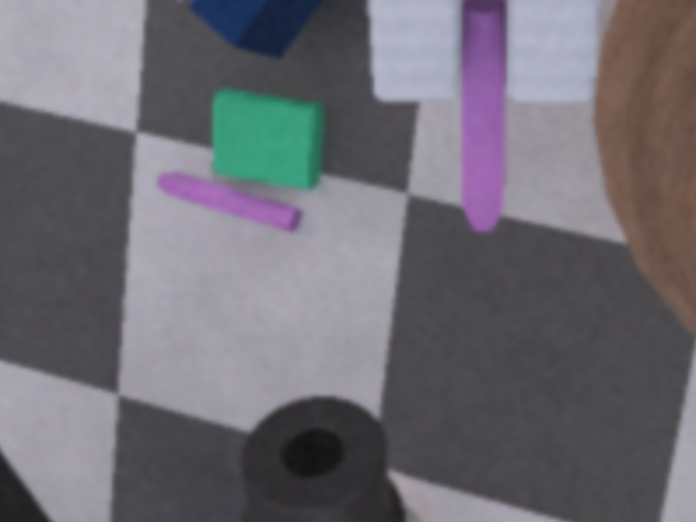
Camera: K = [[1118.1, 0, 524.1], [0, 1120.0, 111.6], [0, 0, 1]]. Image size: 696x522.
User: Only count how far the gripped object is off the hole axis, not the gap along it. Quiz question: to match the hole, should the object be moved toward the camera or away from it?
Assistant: Toward it
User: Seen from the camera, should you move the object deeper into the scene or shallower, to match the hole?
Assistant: Shallower
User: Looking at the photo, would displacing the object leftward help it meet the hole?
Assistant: Yes
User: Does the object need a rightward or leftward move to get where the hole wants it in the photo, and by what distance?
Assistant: Leftward, 19.0 mm
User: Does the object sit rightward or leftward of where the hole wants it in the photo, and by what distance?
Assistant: Rightward, 19.0 mm
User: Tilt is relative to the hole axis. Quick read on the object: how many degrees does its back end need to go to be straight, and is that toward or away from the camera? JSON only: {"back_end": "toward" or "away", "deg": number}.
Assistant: {"back_end": "toward", "deg": 3}
